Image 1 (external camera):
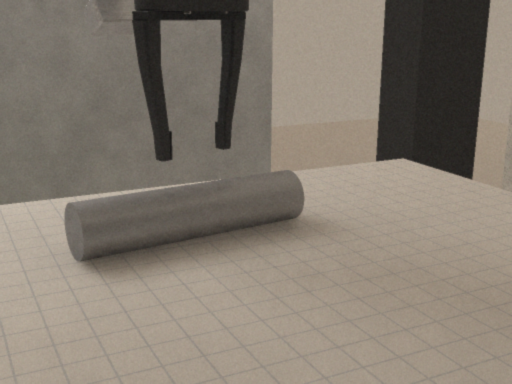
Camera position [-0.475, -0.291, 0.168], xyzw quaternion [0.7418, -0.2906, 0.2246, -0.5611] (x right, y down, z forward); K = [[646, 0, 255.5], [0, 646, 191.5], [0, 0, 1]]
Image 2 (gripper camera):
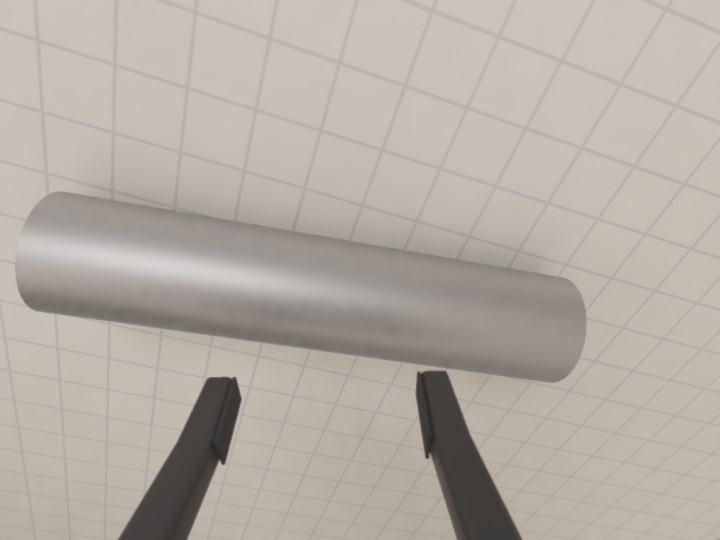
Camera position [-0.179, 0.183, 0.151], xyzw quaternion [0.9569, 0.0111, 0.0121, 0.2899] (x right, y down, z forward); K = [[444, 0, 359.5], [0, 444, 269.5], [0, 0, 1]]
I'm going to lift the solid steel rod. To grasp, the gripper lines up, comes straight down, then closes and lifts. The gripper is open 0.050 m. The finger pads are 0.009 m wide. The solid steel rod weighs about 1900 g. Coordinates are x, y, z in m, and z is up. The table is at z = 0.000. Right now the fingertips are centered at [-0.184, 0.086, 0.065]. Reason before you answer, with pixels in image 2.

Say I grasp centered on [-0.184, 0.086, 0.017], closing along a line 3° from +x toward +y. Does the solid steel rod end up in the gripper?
Open fingertips: [266, 287] and [400, 284]
Their height above the table: 0.017 m
Way in: a finger hits the solid steel rod at [251, 320].
Answer: No.
